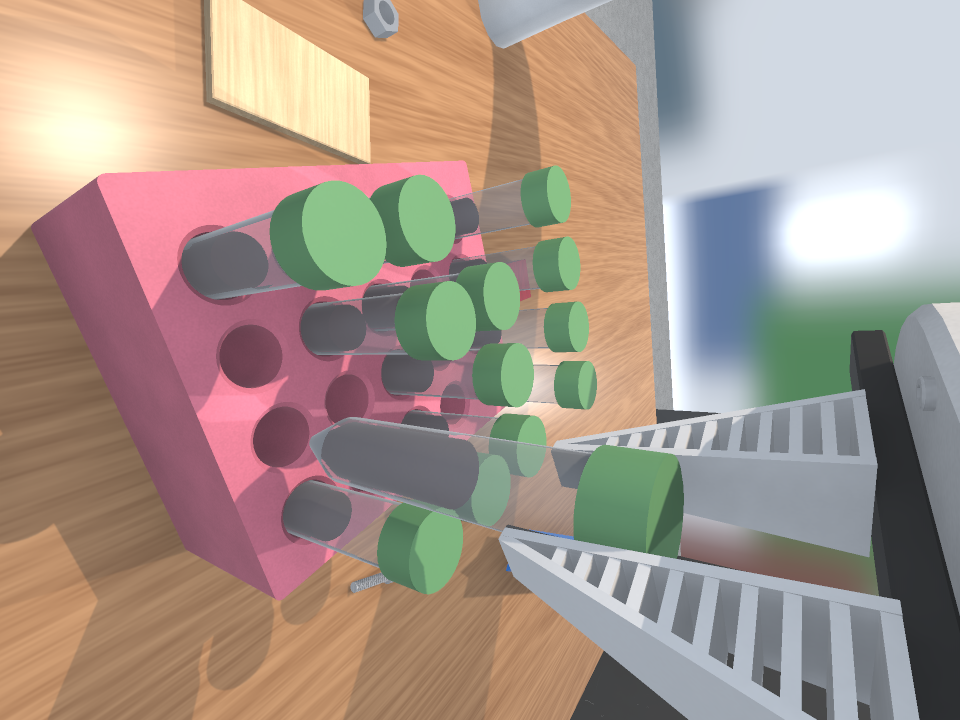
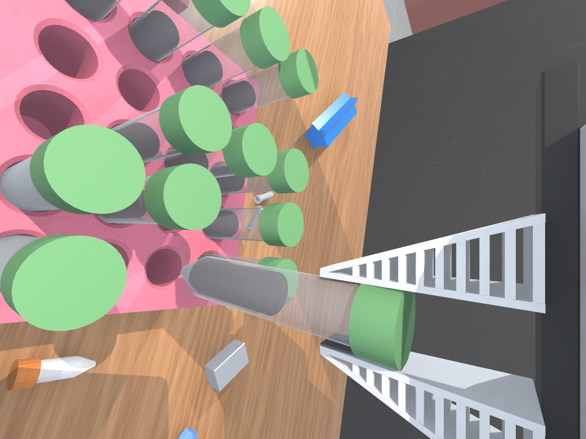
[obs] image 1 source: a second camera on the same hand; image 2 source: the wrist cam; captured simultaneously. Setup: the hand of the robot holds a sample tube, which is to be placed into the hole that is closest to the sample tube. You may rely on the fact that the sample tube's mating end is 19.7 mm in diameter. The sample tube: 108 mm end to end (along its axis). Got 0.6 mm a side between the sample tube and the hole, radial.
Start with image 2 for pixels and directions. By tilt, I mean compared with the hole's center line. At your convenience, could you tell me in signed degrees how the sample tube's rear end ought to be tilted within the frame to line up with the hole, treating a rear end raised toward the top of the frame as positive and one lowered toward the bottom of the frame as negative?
+2°
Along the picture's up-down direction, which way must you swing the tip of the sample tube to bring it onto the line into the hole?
Downward
